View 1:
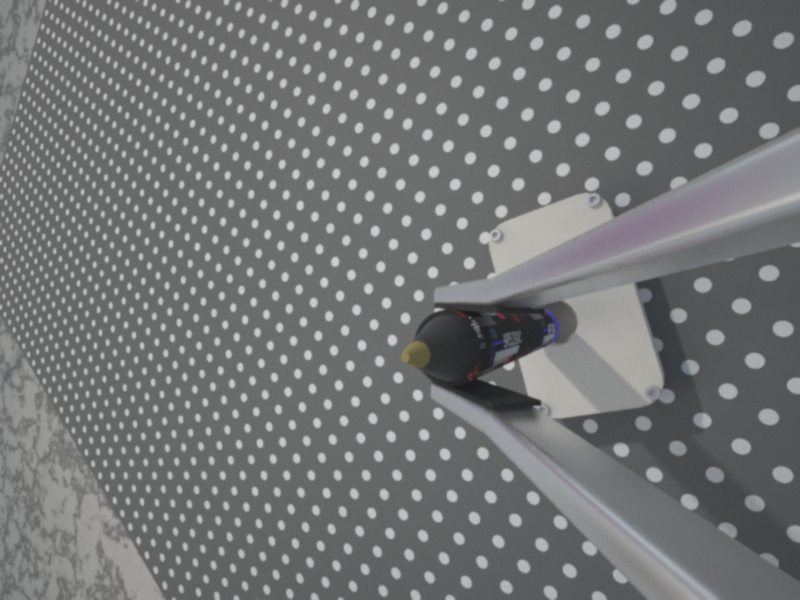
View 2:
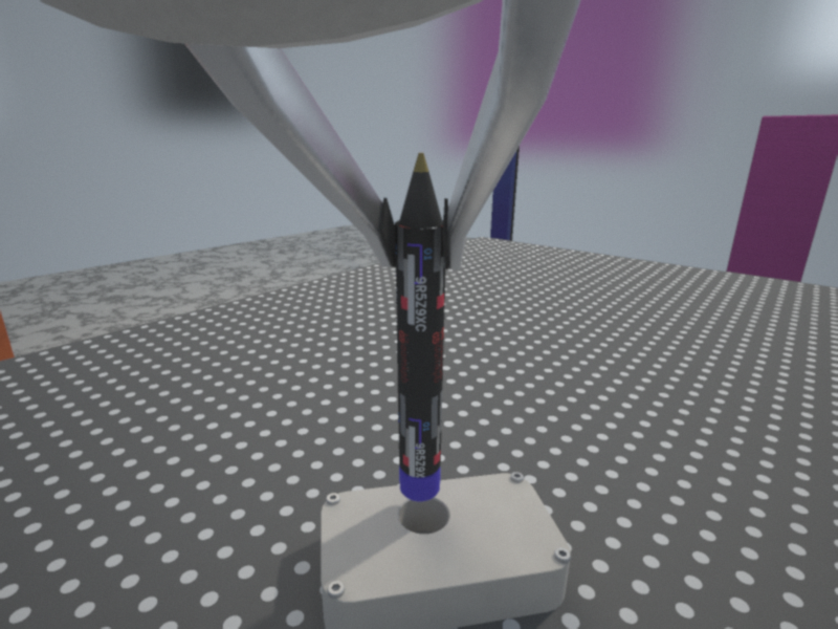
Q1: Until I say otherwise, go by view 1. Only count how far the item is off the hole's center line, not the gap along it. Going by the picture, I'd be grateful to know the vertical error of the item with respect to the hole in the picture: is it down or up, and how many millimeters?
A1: Down, 2 mm

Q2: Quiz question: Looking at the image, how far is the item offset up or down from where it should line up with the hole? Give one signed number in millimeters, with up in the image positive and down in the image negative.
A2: -2 mm

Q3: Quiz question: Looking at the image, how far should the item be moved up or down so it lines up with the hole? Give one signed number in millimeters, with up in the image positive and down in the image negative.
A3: +2 mm

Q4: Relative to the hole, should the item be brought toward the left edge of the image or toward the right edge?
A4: It should be brought toward the right edge.

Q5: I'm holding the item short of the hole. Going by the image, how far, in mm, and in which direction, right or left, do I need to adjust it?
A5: 4 mm, right

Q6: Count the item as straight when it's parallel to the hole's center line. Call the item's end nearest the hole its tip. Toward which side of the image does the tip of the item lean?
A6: Left

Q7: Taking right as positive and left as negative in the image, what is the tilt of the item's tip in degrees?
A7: -4°

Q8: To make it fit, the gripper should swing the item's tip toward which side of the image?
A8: Right
